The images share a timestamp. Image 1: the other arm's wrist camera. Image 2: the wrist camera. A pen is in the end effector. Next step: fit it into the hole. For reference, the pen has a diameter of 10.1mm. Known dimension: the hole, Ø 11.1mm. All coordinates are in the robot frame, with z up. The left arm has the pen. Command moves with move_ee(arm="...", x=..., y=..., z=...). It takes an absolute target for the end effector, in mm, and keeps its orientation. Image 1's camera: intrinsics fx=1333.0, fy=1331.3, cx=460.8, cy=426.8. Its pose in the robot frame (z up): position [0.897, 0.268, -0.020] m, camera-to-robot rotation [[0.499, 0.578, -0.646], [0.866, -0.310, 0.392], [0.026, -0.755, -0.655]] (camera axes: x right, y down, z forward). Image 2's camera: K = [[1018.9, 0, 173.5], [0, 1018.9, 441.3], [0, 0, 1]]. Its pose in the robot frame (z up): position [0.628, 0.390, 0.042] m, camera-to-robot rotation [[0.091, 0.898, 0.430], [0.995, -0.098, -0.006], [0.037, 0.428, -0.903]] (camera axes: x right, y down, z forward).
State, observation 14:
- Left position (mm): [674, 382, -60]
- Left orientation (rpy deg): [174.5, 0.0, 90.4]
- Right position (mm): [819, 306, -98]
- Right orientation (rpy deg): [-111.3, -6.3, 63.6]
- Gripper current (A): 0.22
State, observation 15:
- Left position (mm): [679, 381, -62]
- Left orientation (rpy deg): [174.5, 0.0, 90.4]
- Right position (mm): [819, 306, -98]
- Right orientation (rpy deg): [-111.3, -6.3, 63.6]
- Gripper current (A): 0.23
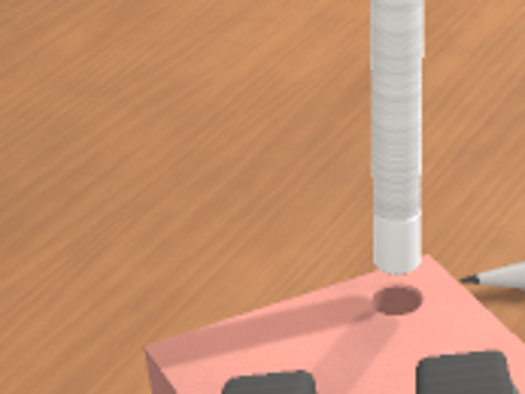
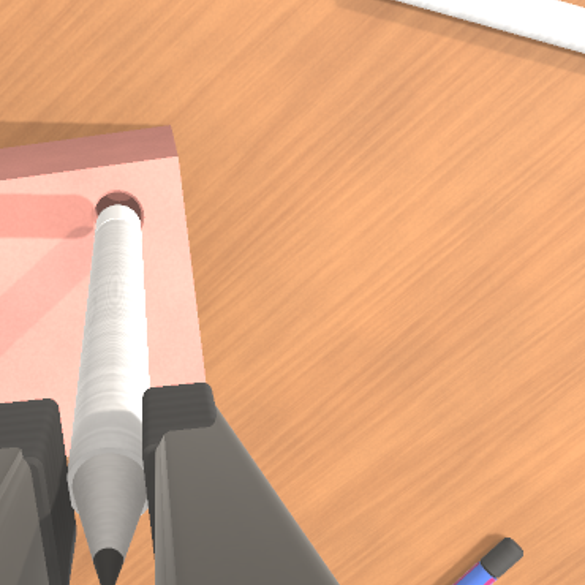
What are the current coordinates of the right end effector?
[819, 306, -98]

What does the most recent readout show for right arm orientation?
[-111.3, -6.3, 63.6]

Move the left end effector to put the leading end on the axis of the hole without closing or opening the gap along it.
move_ee(arm="left", x=679, y=381, z=-62)

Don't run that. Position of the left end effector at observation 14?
[674, 382, -60]
